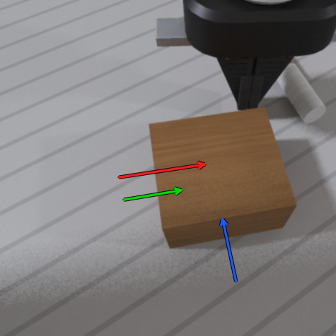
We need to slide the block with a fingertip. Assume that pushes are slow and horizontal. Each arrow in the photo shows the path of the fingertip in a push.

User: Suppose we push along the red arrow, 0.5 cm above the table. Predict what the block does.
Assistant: It slides, and turns clockwise by about 25° (seen from above).
